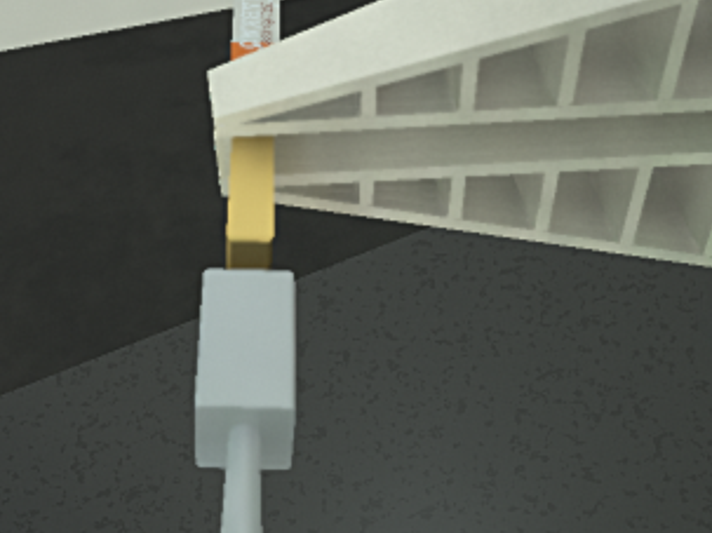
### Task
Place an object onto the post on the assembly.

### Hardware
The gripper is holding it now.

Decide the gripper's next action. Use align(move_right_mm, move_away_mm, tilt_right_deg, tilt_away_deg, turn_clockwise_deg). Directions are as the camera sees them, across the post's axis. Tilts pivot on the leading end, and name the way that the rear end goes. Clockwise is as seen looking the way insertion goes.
align(0.0, 0.0, 0, 0, 0)
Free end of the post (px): [249, 255]
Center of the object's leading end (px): [248, 301]
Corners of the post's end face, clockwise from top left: [230, 240], [269, 241], [268, 270], [229, 269]
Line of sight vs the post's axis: 42 deg
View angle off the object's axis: 44 deg

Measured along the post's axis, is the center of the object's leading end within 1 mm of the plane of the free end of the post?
No
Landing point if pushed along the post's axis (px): [249, 255]
